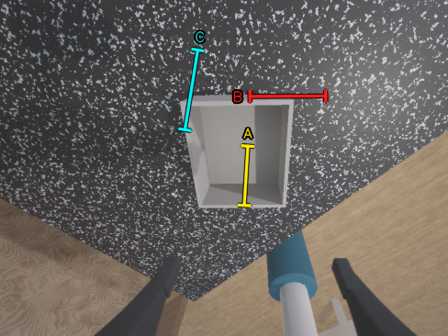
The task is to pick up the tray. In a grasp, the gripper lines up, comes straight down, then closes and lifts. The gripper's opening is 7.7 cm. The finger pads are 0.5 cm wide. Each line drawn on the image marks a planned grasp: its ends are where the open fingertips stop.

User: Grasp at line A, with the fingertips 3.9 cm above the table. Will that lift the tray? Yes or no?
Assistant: Yes
